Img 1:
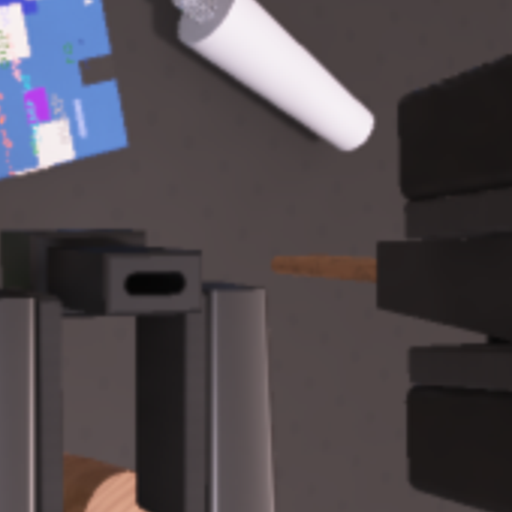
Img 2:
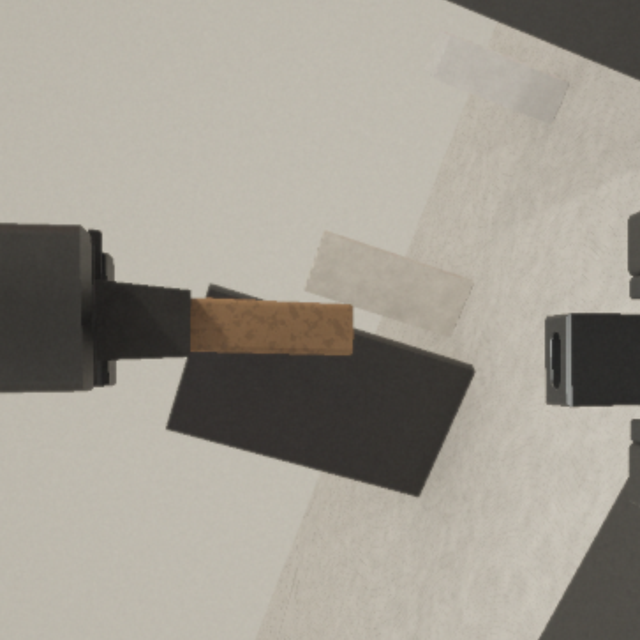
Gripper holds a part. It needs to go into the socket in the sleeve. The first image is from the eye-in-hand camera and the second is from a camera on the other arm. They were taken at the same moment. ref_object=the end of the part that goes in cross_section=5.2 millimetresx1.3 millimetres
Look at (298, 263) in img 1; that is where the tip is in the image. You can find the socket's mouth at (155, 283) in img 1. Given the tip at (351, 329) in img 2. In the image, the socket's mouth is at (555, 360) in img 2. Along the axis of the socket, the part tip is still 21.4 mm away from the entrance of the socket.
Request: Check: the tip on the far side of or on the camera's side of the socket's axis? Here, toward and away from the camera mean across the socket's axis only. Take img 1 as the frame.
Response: Far side

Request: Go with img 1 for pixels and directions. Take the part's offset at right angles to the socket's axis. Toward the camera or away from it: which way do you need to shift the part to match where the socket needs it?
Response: Toward
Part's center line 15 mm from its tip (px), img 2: (201, 324)
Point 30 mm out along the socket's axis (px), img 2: (271, 363)
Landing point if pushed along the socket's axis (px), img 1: (188, 254)

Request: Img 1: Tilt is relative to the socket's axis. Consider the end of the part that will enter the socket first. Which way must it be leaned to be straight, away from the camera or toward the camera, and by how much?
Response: Away from the camera, 2°
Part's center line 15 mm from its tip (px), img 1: (406, 272)
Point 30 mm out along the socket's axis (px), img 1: (313, 305)
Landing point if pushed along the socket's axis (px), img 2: (544, 329)

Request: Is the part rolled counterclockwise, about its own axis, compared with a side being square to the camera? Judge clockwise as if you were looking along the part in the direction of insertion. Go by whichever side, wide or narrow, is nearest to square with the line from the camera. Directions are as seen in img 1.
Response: Yes

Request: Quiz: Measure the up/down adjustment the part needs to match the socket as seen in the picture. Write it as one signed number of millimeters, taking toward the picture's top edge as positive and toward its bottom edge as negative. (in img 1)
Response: -3.0 mm

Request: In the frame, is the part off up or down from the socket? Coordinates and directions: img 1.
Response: up
